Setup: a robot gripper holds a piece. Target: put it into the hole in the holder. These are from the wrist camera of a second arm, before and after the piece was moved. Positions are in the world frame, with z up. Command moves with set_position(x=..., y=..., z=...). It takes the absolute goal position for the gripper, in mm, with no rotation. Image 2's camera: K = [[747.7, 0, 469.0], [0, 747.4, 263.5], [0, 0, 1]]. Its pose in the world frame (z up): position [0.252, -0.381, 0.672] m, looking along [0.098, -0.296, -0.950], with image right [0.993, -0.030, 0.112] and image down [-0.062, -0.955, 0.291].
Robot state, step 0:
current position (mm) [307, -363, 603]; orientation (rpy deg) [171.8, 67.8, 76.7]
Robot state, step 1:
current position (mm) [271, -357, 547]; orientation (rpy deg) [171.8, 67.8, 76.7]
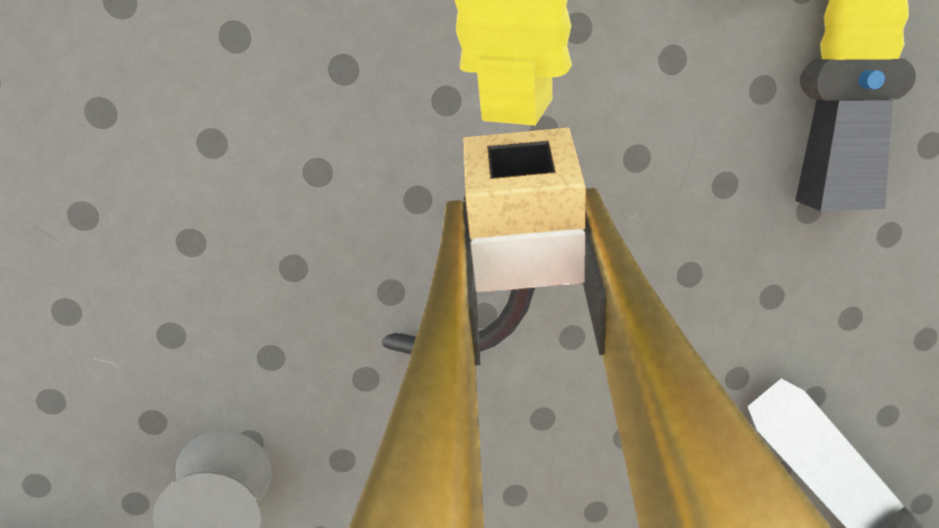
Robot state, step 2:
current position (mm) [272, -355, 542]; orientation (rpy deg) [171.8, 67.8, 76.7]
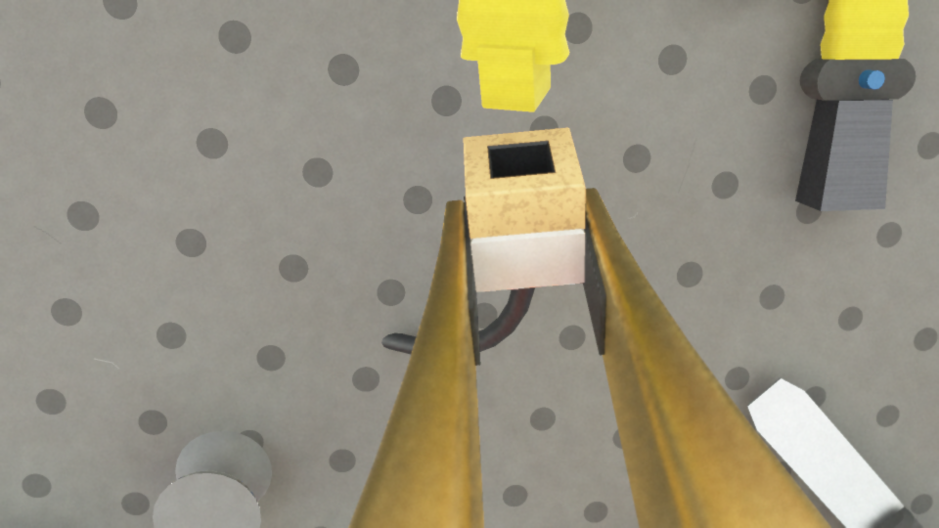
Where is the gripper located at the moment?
[272, -355, 542]
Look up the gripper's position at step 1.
[271, -357, 547]
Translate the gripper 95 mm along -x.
set_position(x=177, y=-355, z=542)
